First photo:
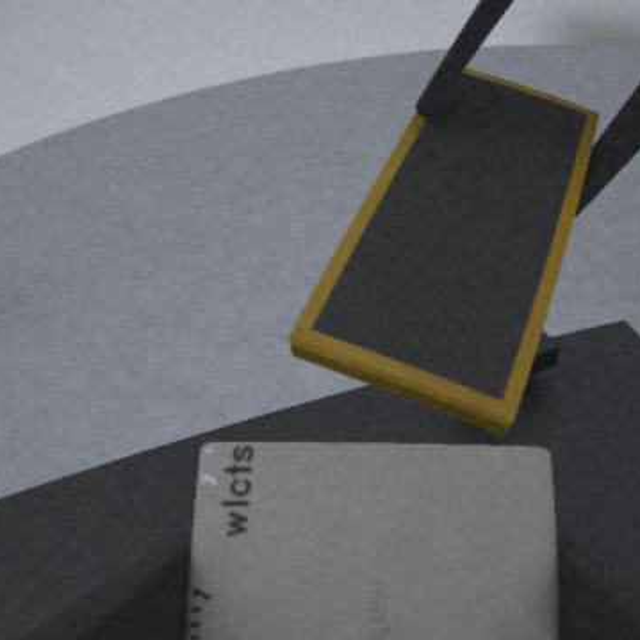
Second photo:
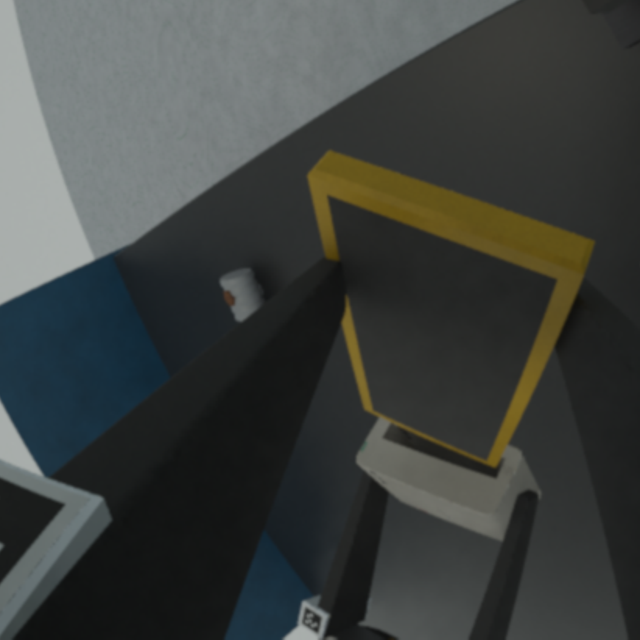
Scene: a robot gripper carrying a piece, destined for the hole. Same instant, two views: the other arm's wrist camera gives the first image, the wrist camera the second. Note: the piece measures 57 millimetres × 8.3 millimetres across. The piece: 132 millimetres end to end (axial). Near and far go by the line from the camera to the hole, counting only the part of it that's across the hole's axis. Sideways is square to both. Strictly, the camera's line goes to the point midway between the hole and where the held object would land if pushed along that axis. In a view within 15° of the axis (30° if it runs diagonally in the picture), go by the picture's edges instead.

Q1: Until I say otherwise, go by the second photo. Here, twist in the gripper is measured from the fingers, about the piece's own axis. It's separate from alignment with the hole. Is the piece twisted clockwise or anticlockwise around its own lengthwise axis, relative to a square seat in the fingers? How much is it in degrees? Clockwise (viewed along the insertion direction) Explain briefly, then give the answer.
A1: Across its tip, its midline runs from [372, 403] to [496, 458]
Square in the fingers, that would run from [364, 426] to [501, 434]
So it's rolled about 22° clockwise
Final answer: Clockwise, 22 degrees
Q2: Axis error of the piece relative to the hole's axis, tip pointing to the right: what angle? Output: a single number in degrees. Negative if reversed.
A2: -11
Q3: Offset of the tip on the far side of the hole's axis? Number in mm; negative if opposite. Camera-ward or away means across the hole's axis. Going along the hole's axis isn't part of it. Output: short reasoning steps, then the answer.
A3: The second photo: tip at [433, 431], hole at [440, 448]
The first photo: tip at [396, 388], hole at [377, 474]
Let g be the gap along the axis, d the offset away from the second photo's camera, and s the offset to the right in the second photo
s ≈ 1.9 mm
In the second photo it looks 7.4 mm out along the axis: 0.51 g + 0.86 d - 0.01 s = 7.4
In the first photo it looks 20.4 mm out along the axis: 0.95 g - 0.14 d - 0.26 s = 20.4
Solving: g = 21.4 mm, d = -4.1 mm
Final answer: -4.1
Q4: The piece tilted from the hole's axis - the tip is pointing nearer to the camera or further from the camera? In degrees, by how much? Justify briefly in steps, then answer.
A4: Tip at [433, 431]
50 mm back along its center line: [435, 381]
If it were straight, that would be at [383, 365]
The difference has a component of 37.3 px nearer to the camera
At about 2.43 px/mm, that's 37.3 / 2.43 = 15.3 mm
Its rear end leans asin(15.3 / 50) = 18° that way, so its tip points further from the camera
Final answer: Further, 18 degrees
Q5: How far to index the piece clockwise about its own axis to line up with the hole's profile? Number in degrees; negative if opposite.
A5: 1
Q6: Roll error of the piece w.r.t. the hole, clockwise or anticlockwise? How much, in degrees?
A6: Anticlockwise, 1 degree
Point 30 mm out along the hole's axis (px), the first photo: [378, 357]
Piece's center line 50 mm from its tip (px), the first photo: [459, 241]
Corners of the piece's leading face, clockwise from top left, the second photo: [375, 397], [499, 451], [493, 464], [368, 409]
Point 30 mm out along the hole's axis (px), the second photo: [416, 418]
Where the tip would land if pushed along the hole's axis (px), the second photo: [448, 452]
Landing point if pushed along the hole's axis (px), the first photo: [396, 474]
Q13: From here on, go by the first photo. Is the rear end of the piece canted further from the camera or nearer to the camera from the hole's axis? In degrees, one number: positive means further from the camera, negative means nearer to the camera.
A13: 2
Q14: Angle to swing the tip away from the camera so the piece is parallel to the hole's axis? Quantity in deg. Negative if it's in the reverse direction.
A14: 2
